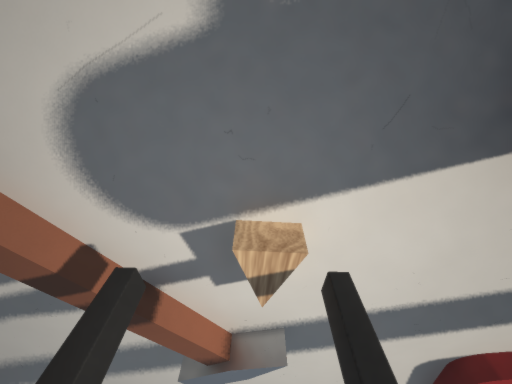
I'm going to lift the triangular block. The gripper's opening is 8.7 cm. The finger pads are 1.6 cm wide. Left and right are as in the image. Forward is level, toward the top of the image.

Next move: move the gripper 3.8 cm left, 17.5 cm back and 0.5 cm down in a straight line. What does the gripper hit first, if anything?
The hammer
